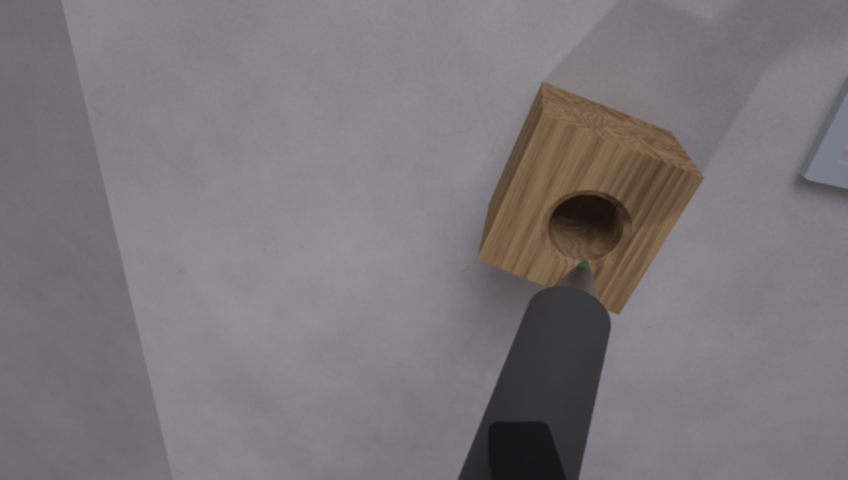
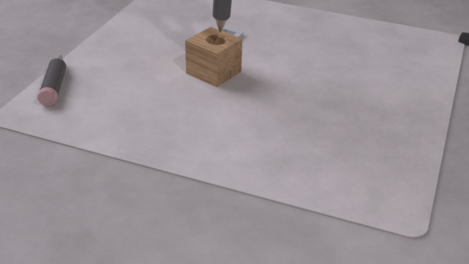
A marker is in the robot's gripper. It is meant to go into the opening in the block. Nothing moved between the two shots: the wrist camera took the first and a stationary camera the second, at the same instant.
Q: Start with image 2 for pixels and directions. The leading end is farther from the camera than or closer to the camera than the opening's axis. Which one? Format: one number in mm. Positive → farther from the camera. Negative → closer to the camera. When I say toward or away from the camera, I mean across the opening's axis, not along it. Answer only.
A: -1.7
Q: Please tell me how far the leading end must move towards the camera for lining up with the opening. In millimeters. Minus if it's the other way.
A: -1.7
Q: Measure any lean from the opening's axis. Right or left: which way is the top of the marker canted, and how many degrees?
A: Right, 3 degrees
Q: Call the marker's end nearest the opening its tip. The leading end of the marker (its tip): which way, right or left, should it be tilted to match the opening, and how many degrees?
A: Right, 3°
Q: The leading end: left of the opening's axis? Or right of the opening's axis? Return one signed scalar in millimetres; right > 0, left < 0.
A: 3.6
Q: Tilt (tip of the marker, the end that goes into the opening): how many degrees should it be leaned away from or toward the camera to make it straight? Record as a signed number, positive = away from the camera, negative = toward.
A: -14°
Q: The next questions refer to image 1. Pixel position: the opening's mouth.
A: (585, 231)
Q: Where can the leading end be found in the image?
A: (585, 262)
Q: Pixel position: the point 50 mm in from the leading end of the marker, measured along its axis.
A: (539, 411)
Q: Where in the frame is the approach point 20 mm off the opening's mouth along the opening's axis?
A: (591, 268)
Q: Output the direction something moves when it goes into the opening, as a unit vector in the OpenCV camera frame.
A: [0.17, -0.44, 0.88]
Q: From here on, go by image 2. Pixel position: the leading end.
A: (220, 31)
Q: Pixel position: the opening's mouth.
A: (216, 39)
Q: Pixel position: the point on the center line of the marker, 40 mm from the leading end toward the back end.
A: (222, 1)
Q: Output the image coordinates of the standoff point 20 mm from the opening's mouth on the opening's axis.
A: (216, 22)
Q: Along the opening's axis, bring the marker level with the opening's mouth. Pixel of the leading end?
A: (220, 40)
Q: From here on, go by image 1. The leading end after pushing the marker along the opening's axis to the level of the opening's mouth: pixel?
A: (582, 245)
